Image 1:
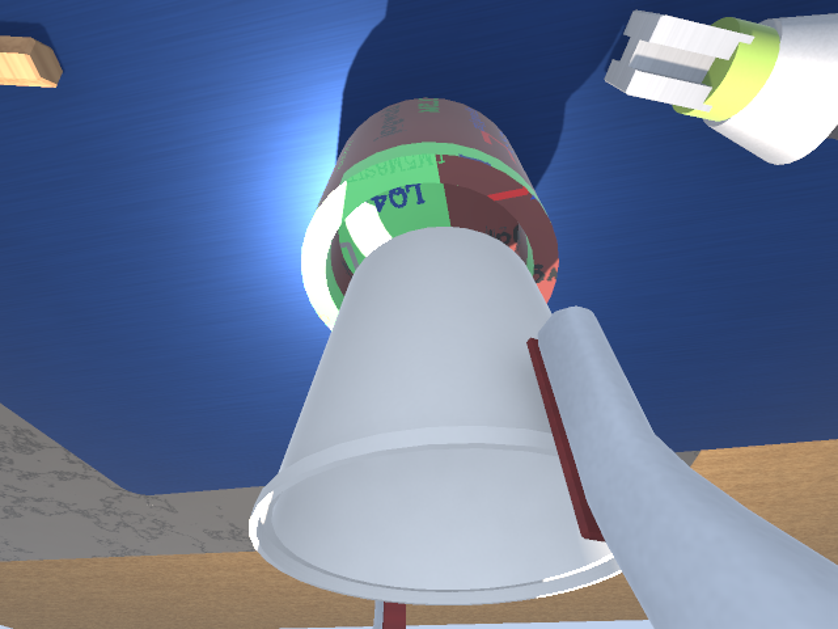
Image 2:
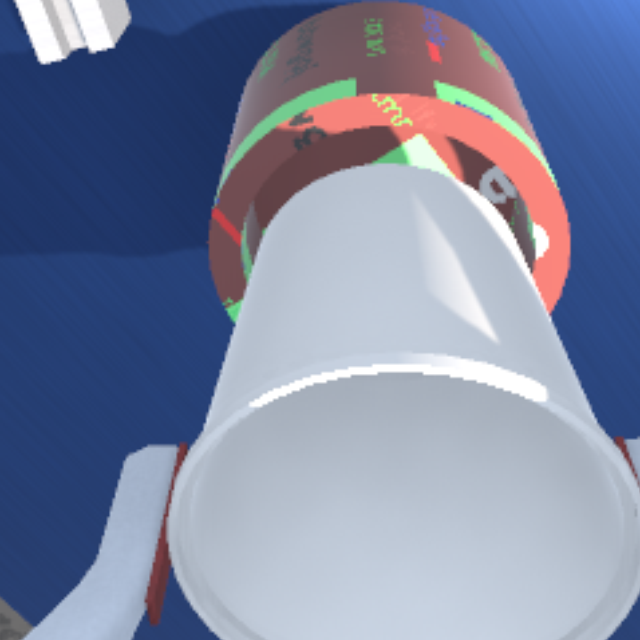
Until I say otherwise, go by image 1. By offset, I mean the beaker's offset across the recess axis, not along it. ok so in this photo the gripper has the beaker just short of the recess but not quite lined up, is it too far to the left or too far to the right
too far to the right

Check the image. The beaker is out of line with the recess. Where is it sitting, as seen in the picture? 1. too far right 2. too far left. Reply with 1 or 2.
1

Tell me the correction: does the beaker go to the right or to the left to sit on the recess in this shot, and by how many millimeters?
To the left, 3 millimeters

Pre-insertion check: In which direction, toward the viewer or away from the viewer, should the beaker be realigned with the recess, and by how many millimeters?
Toward the viewer, 1 mm
